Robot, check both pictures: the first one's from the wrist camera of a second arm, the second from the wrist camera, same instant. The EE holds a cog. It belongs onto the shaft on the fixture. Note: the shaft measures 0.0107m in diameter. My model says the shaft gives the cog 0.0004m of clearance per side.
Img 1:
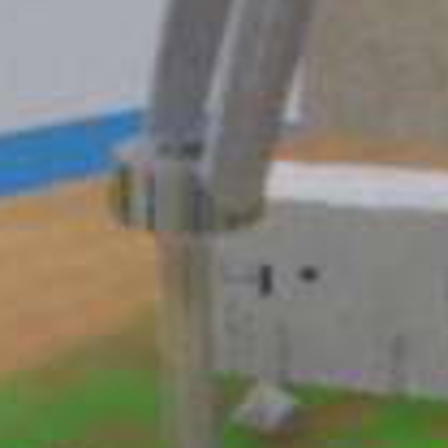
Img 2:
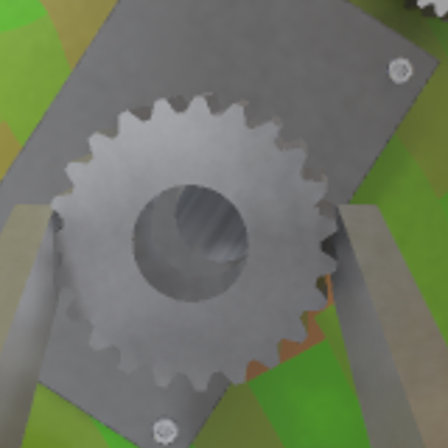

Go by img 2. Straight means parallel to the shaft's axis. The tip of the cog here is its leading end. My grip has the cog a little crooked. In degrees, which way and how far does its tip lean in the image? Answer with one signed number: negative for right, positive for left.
-6.8°

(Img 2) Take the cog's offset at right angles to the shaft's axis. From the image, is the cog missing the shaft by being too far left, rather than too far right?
Yes
